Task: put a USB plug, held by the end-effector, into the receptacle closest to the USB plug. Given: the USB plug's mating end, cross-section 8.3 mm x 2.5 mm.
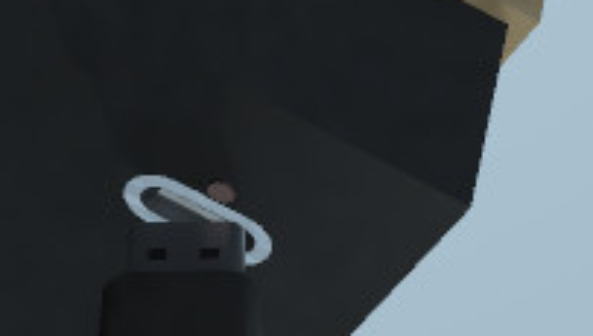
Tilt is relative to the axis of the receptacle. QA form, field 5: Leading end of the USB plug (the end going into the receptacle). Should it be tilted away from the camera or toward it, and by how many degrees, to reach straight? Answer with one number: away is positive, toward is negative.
-11°
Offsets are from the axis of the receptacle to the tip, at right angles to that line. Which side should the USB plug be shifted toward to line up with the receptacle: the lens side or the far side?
the far side
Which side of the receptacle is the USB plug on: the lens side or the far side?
the lens side
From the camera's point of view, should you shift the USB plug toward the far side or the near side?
The far side
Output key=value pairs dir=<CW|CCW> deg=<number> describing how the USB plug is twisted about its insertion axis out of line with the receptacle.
dir=CCW deg=28
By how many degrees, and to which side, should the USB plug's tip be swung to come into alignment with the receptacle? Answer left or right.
12 degrees, right
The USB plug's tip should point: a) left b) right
b
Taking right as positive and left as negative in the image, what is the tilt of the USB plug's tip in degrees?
-12°
